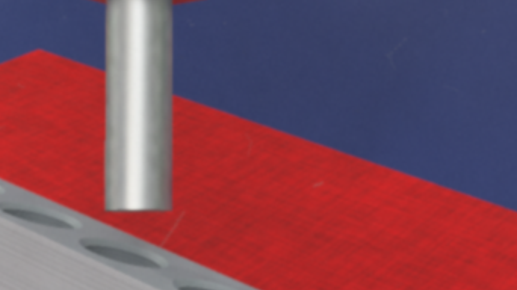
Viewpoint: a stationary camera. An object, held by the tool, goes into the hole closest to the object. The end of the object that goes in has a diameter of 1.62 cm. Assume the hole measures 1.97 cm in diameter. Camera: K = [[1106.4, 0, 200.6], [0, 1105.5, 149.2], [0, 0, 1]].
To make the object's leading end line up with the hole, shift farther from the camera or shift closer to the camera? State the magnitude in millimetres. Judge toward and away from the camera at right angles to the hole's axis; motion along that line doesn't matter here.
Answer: 0.9 mm farther

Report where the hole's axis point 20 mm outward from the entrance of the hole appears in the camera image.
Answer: (145, 173)

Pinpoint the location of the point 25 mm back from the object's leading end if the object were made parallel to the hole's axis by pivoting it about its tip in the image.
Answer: (165, 111)

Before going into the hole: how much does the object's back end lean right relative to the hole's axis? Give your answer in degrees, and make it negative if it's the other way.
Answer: -15.0

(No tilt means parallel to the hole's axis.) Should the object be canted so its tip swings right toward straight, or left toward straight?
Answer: Left

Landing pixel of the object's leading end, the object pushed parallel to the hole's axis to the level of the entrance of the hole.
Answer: (127, 254)

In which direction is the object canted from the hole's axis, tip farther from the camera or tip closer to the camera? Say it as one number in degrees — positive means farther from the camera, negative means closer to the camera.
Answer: -12.7

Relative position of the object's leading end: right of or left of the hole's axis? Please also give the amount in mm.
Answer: 0.8 mm right

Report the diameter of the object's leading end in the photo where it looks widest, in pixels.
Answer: 67

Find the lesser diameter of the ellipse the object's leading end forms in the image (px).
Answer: 3

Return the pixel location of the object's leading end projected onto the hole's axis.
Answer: (135, 209)

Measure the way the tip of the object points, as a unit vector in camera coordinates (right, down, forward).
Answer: [0.00, 0.99, -0.10]

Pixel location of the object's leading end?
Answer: (138, 210)

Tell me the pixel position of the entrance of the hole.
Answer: (124, 252)

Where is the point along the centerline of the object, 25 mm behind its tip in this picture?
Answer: (139, 108)
